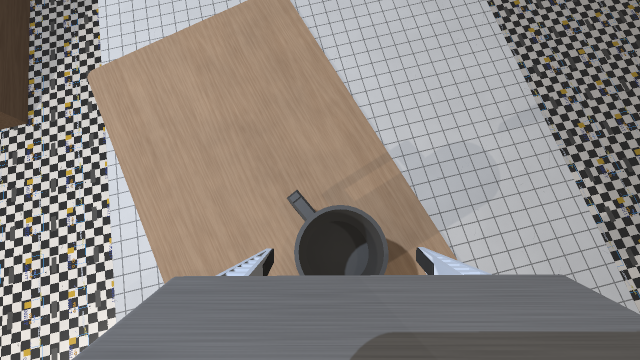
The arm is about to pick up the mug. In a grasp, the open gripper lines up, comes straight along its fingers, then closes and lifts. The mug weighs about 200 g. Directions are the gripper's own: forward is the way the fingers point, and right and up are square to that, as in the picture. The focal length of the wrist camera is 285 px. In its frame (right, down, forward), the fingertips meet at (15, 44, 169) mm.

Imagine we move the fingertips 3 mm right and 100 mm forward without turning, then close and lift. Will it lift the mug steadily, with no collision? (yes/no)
yes

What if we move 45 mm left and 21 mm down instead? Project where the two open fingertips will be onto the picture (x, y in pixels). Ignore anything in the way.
(200, 288) and (339, 287)

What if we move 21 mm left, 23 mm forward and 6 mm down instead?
(249, 251) and (373, 250)

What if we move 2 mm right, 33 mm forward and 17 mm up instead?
(284, 215) and (404, 214)

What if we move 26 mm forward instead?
(281, 241) and (404, 240)

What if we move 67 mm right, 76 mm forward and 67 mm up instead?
(368, 144) and (470, 142)

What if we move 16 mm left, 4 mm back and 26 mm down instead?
(247, 300) and (389, 300)

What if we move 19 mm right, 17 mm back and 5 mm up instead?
(303, 257) and (462, 256)

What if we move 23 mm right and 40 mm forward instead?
(314, 235) and (430, 234)
